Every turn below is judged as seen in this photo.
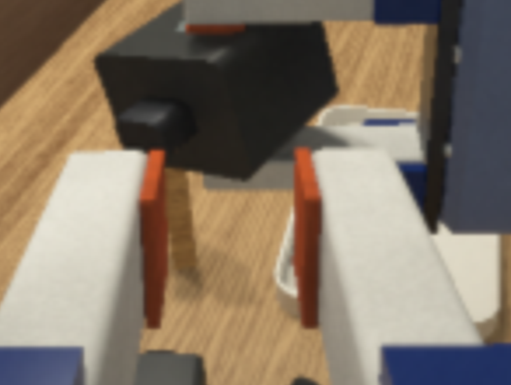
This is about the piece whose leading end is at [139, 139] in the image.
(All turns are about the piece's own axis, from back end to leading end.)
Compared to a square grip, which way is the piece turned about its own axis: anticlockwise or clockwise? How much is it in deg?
Anticlockwise, 14°
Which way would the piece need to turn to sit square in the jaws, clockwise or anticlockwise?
Clockwise
